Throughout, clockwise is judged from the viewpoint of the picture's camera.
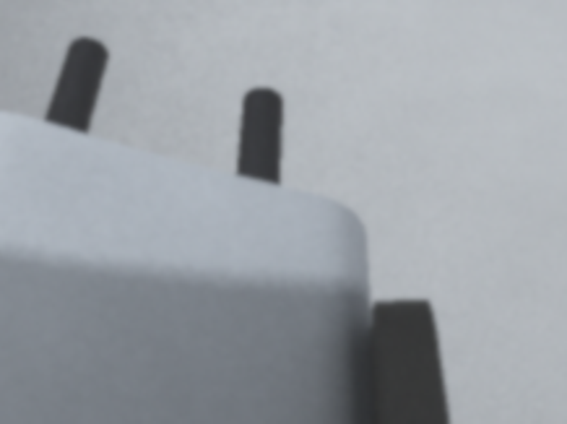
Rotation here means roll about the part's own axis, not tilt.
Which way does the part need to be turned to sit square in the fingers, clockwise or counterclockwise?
counterclockwise
